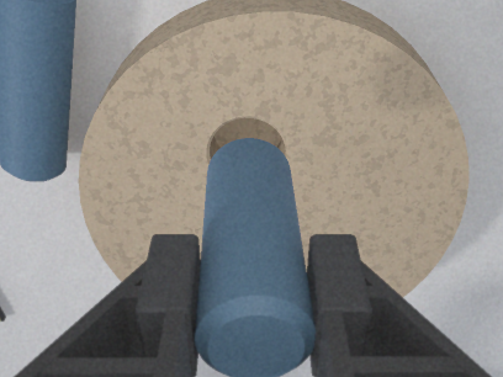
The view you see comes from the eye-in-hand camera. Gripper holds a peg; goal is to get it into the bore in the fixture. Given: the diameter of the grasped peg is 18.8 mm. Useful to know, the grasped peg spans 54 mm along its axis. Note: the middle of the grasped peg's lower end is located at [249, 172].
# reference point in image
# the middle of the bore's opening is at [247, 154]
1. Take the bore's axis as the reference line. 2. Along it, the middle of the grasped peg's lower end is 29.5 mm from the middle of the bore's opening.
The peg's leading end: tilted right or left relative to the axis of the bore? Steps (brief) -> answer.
Leading end at [249, 172]
50 mm back along its center line: [255, 330]
If it were straight, that would be at [246, 336]
The difference has a component of 8.7 px right
At about 6.32 px/mm, that's 8.7 / 6.32 = 1.4 mm
Its rear end leans asin(1.4 / 50) = 2° that way, so its leading end points left
Answer: Left
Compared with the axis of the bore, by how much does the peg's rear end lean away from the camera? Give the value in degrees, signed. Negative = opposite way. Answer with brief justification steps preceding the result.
If it were straight, the peg would be seen about 31° from end-on
It's seen about 30° from end-on
Its rear end leans 31 - 30 = 1° towards the camera, so its leading end points away from the camera
Answer: -1
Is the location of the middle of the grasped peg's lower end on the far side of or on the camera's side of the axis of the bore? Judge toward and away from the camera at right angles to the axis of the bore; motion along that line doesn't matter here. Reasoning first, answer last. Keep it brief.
Leading end at [249, 172], bore at [247, 154]
Gap along the axis ≈ 29.5 mm
Pushed straight in, it lands at [249, 114]
Its miss has a component of 40.5 px towards the camera
Scale that way ≈ 3.34 px/mm
Offset = 40.5 / 3.34 = 12.1 mm
Answer: Camera's side
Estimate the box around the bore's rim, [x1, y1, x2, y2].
[209, 119, 285, 187]
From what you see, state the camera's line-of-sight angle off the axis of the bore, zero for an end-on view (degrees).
29 deg
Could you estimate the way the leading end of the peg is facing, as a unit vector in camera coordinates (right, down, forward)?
[-0.05, -0.63, 0.77]
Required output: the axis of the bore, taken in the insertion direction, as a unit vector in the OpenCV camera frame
[-0.02, -0.65, 0.76]
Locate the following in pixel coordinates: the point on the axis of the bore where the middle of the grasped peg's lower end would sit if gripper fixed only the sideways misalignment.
[246, 216]
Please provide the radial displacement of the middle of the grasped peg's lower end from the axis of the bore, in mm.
12.1 mm
